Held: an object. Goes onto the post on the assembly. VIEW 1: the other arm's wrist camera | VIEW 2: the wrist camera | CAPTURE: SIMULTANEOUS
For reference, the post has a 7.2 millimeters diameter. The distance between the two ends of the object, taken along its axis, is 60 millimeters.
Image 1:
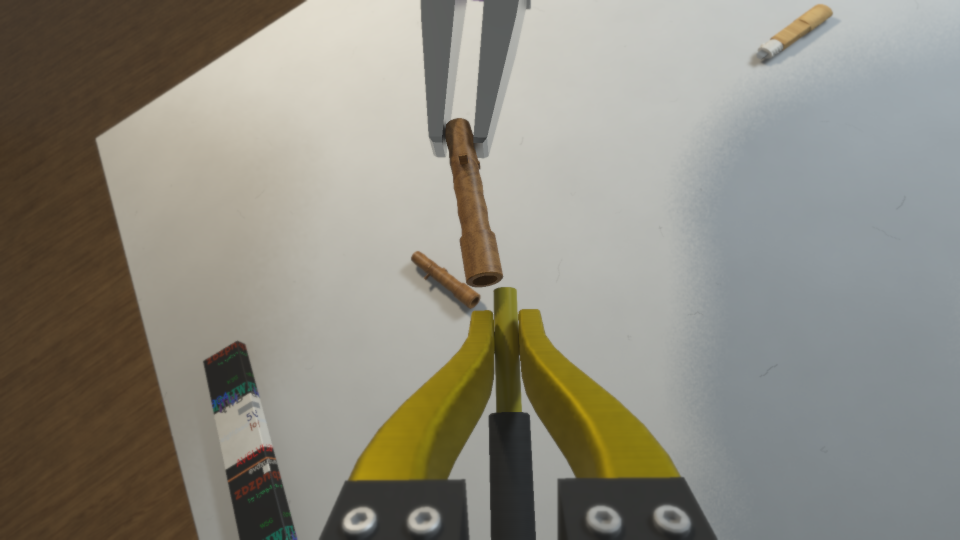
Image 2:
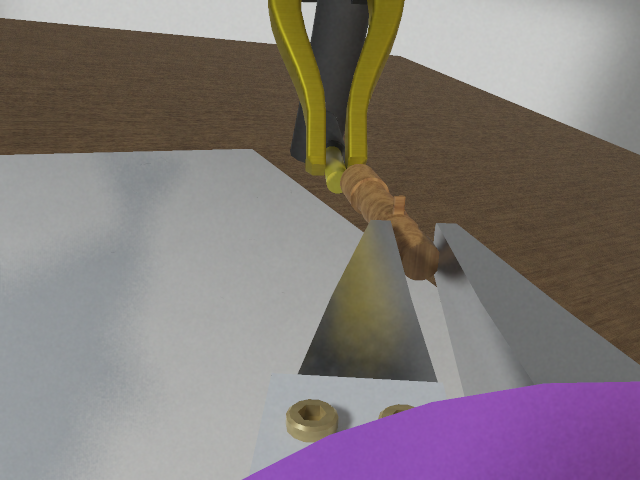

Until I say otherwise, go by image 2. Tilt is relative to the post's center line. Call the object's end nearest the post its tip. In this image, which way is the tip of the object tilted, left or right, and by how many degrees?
Left, 8 degrees
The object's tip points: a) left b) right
a
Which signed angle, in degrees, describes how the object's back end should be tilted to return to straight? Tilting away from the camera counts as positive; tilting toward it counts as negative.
-4°
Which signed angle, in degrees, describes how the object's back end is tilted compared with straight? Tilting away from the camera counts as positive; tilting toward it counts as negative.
+4°
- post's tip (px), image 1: [504, 290]
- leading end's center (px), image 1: [484, 280]
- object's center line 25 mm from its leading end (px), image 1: [472, 210]
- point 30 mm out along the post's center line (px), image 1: [502, 204]
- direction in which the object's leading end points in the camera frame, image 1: [0.16, 0.91, -0.39]
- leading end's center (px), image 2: [358, 181]
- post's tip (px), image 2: [337, 182]
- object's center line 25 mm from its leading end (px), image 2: [379, 209]
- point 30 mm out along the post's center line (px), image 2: [344, 213]
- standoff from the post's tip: 3.0 mm
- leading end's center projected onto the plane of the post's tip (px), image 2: [357, 179]
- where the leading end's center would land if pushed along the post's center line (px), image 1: [485, 289]
